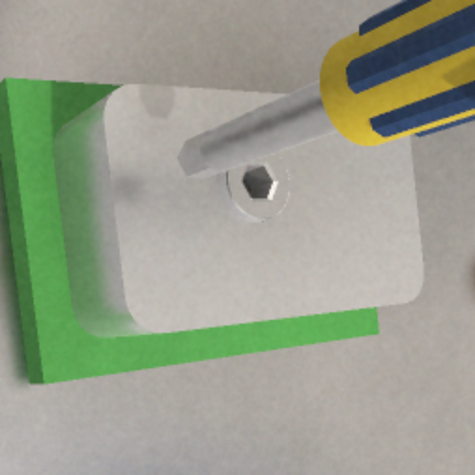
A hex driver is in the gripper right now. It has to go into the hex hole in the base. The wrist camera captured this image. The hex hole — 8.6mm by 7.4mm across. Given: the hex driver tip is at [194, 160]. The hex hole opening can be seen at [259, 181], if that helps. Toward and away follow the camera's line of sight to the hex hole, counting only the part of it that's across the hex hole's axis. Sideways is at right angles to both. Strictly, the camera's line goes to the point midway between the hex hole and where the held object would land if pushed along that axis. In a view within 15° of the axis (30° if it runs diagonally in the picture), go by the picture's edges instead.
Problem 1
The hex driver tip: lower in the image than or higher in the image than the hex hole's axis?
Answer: higher
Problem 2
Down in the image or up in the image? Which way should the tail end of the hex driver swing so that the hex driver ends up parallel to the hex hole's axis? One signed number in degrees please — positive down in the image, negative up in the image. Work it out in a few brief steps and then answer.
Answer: Tip at [194, 160]
50 mm back along its center line: [353, 95]
If it were straight, that would be at [356, 90]
The difference has a component of 3.8 px down in the image
At about 6.89 px/mm, that's 3.8 / 6.89 = 0.6 mm
Its tail end leans asin(0.6 / 50) = 1° that way, so its tip points up in the image
Final answer: -1
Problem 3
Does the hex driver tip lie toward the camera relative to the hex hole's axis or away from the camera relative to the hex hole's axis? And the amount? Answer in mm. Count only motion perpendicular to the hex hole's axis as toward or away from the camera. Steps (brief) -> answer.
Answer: Tip at [194, 160], hex hole at [259, 181]
Gap along the axis ≈ 11.7 mm
Pushed straight in, it lands at [167, 171]
Its miss has a component of 83.2 px toward the camera
Scale that way ≈ 3.82 px/mm
Offset = 83.2 / 3.82 = 21.8 mm
Final answer: 21.8 mm toward
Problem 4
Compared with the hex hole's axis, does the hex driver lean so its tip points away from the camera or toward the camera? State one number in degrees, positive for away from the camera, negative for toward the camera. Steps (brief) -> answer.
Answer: If it were straight, the hex driver would be seen about 32° from end-on
It's seen about 31° from end-on
Its tail end leans 32 - 31 = 1° toward the camera, so its tip points away from the camera
Final answer: 1
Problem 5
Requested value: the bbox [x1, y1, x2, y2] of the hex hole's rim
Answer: [244, 164, 274, 197]
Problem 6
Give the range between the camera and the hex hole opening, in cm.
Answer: 19.1 cm
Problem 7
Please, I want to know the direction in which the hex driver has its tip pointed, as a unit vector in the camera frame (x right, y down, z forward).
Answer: [-0.56, 0.01, 0.83]
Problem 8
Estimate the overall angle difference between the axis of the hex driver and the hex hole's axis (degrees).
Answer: 1
